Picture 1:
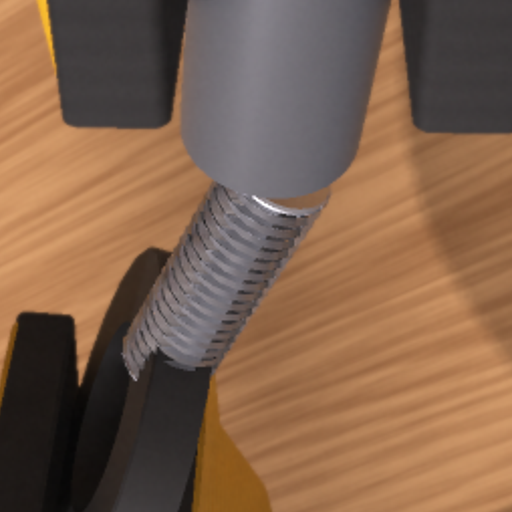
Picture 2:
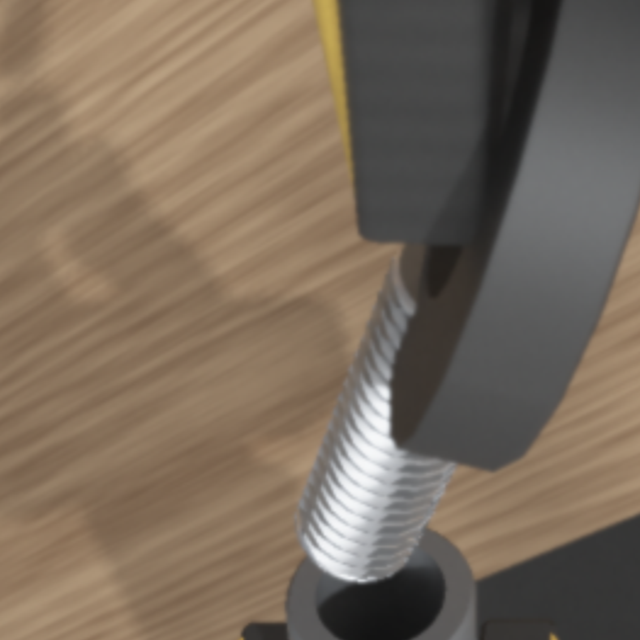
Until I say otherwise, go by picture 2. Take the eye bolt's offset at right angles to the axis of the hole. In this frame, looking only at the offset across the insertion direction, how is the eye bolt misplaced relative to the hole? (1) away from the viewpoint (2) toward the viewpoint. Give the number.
1
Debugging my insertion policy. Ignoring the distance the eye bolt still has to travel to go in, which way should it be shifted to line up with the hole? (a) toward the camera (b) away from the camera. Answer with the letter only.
a
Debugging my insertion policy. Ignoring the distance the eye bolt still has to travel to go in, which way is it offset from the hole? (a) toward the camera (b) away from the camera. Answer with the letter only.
b
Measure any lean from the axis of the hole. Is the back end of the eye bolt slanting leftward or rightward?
It slants rightward.
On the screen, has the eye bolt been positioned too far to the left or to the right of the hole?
It has been positioned too far to the left.
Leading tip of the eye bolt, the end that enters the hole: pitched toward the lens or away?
Away
